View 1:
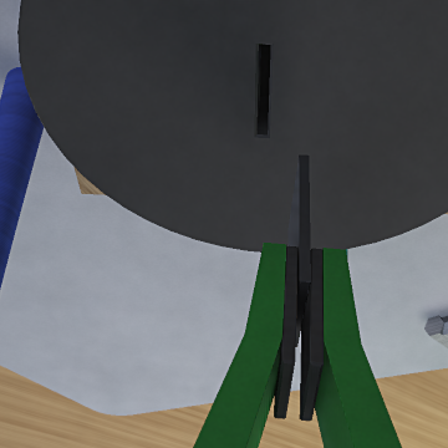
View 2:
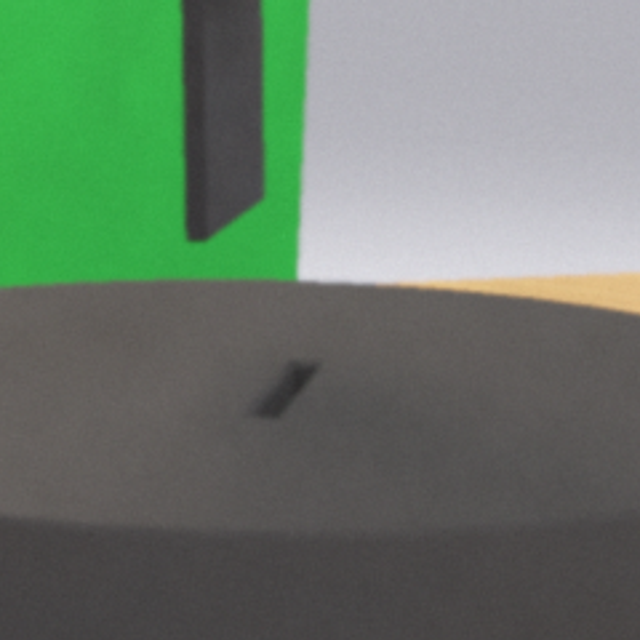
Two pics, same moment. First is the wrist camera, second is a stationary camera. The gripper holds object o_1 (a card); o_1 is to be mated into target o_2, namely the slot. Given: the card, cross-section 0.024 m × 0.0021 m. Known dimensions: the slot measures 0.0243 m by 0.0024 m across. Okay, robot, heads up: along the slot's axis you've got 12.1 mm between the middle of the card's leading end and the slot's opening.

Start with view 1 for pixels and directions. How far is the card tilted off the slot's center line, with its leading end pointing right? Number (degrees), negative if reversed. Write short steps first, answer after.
Leading end at (298, 193)
30 mm back along its center line: (298, 308)
If it were straight, that would be at (293, 309)
The difference has a component of 5.0 px right
At about 5.08 px/mm, that's 5.0 / 5.08 = 1.0 mm
Its rear end leans asin(1.0 / 30) = 2° that way, so its leading end points left
Answer: -2

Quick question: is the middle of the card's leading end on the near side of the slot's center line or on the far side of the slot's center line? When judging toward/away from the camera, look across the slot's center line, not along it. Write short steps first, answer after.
View 1: leading end at (298, 193), slot at (263, 94)
View 2: leading end at (226, 220), slot at (284, 388)
Let g be the gap along the axis, d the offset away from view 1's camera, and s the offset to the right in view 1
s ≈ 8.7 mm
In view 1 it looks 20.3 mm out along the axis: 0.67 g + 0.74 d - 0.03 s = 20.3
In view 2 it looks 15.5 mm out along the axis: 0.98 g + 0.2 d + 0.03 s = 15.5
Solving: g = 12.1 mm, d = 16.8 mm
Answer: far side

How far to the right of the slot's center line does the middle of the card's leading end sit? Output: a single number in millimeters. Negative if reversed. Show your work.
Leading end at (298, 193), slot at (263, 94)
Gap along the axis ≈ 12.1 mm
Pushed straight in, it lands at (299, 153)
Its miss has a component of 39.7 px right
Scale that way ≈ 4.58 px/mm
Offset = 39.7 / 4.58 = 8.7 mm
Answer: 8.7

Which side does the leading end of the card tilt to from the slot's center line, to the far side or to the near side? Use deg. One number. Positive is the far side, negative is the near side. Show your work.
If it were straight, the card would be seen about 49° from end-on
It's seen about 48° from end-on
Its rear end leans 49 - 48 = 1° to the near side, so its leading end points to the far side
Answer: 1

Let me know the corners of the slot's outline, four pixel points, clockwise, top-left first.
(258, 45), (270, 46), (267, 136), (256, 136)

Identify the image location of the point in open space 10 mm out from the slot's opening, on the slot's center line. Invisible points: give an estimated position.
(260, 128)

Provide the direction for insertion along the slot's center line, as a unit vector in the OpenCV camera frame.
[0.06, -0.84, 0.54]

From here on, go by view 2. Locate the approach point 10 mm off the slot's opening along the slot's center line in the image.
(287, 276)

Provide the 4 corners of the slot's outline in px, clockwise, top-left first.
(293, 361), (319, 362), (274, 417), (246, 415)

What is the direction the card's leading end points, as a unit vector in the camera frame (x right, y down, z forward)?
[0.04, 0.96, 0.29]

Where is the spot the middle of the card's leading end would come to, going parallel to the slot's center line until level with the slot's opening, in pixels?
(223, 348)
